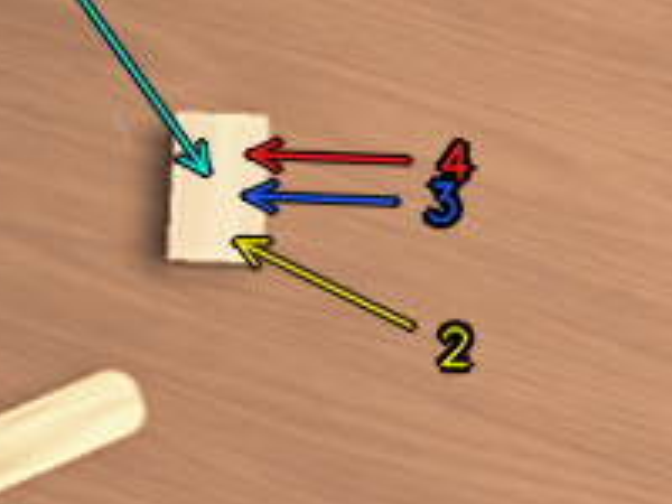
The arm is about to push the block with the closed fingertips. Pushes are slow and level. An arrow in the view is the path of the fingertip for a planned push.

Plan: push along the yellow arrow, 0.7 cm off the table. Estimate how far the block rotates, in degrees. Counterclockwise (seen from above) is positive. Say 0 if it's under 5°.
-35
